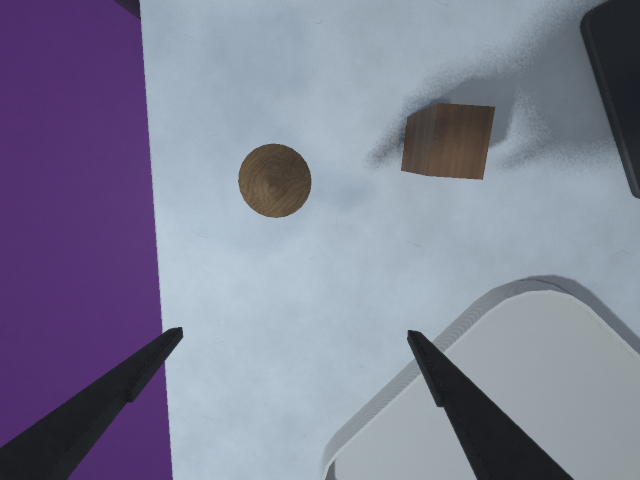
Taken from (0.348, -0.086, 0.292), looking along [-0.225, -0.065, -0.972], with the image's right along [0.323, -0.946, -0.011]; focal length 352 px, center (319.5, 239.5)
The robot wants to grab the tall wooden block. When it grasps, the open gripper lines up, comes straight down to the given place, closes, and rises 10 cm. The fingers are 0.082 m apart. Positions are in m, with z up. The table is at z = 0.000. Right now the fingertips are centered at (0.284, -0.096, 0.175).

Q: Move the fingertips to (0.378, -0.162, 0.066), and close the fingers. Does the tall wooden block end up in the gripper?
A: Yes

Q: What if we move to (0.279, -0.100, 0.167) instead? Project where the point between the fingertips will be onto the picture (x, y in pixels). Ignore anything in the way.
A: (300, 336)

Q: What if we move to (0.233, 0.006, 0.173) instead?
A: (2, 365)
